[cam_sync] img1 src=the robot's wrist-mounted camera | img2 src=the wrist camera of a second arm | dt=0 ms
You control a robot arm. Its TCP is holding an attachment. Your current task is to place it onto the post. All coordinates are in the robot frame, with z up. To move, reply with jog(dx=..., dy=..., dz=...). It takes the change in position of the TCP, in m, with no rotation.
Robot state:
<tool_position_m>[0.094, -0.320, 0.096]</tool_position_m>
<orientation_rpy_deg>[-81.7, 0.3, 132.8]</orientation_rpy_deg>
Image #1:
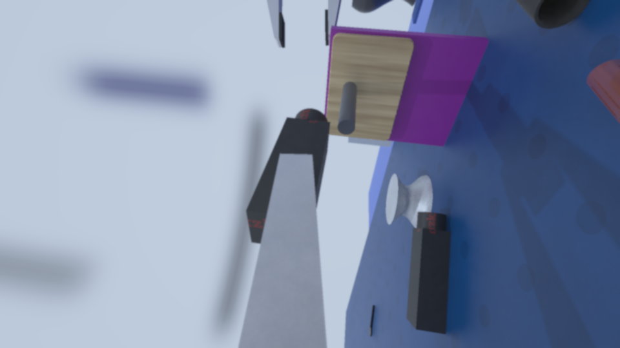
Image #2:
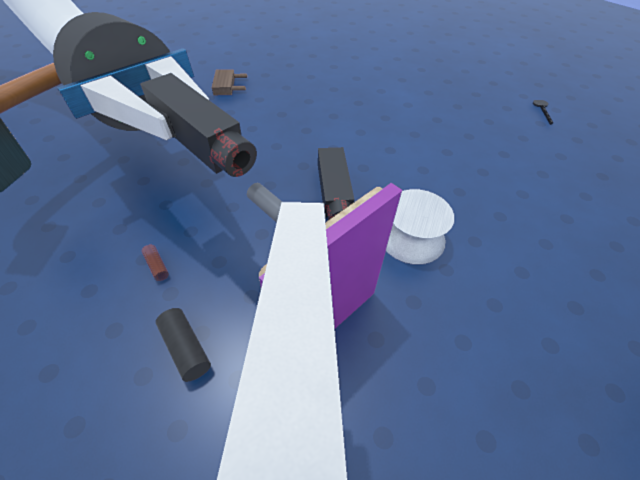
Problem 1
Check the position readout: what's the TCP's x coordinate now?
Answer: 0.094 m
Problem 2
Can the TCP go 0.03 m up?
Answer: jog(dx=0.000, dy=0.000, dz=0.030)
